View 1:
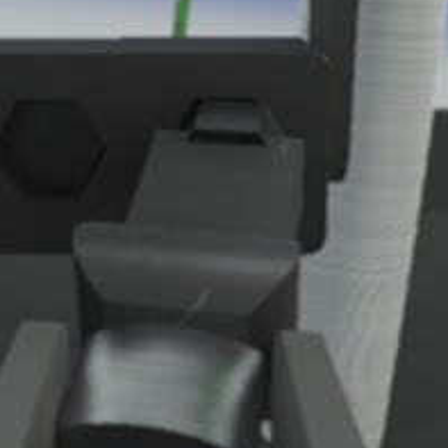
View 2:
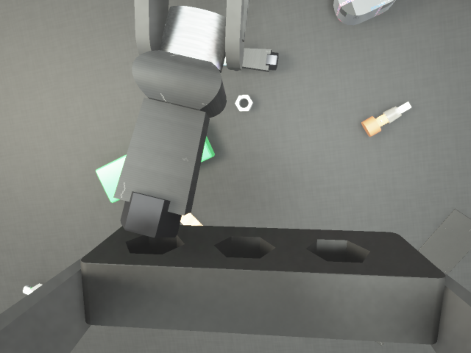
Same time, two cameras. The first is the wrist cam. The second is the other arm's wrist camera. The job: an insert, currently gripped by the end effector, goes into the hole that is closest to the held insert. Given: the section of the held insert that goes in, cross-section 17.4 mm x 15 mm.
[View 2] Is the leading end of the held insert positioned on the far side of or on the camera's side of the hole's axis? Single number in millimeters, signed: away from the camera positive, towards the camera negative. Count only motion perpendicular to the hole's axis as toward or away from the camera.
-1.0

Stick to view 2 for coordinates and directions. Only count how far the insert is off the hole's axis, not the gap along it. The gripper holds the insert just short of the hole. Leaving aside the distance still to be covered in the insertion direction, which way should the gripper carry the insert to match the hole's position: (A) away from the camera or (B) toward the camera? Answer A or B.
A

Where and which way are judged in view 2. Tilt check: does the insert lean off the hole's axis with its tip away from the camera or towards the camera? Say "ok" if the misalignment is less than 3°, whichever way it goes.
Towards

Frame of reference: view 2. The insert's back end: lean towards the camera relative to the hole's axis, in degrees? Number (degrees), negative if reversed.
-8

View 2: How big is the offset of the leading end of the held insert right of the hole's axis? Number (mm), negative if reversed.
-1.8

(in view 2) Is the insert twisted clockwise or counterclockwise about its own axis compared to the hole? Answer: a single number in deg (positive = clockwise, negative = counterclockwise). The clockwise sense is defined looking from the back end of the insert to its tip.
-1

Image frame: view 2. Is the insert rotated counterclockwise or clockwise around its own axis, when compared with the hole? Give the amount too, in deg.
Counterclockwise, 1°

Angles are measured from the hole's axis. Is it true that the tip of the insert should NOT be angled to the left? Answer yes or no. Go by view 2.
yes

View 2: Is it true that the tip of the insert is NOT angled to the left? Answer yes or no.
no
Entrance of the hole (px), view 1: [223, 148]
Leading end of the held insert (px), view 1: [236, 146]
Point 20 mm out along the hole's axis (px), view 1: [236, 185]
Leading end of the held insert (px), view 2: [147, 230]
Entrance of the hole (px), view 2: [154, 243]
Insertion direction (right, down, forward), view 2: [-0.01, 0.98, 0.19]
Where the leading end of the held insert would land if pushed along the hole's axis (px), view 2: [148, 244]
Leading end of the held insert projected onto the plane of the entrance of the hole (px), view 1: [233, 139]
